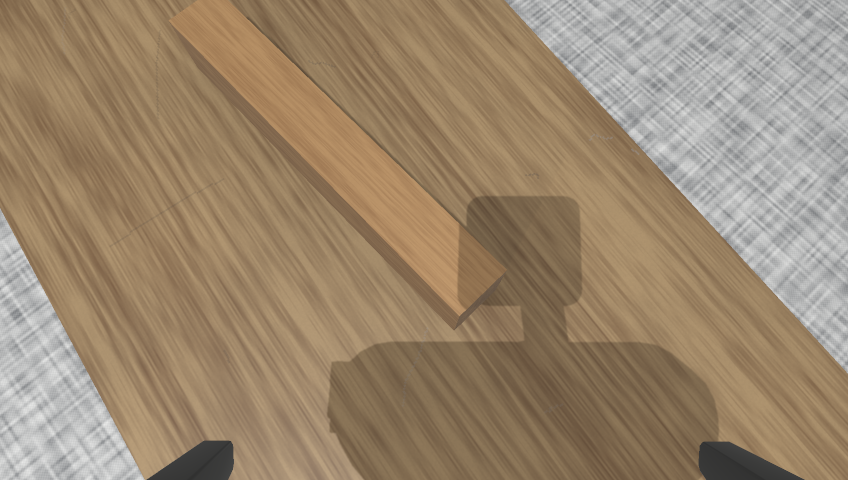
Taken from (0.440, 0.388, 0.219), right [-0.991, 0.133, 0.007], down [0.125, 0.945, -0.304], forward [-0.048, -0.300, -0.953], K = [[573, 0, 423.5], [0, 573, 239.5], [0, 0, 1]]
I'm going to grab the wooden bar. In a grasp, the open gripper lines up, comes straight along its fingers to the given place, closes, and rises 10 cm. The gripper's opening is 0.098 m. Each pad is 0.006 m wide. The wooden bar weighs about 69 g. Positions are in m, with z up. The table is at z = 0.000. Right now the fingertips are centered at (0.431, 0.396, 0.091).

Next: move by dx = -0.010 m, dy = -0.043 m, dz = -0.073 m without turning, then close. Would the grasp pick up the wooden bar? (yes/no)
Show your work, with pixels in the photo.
Open fingertips: (322, 312) and (597, 312)
Their height above the table: 0.017 m
Way in: clear.
The fingers overlap it by 0.014 m from their tips.
They meet a corner or a slope.
That's too steep for friction to hold.
Answer: no

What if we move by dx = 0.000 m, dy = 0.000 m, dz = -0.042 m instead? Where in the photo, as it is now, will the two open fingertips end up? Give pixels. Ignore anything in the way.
(280, 446) and (629, 447)

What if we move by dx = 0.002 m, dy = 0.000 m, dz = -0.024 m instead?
(254, 450) and (646, 451)
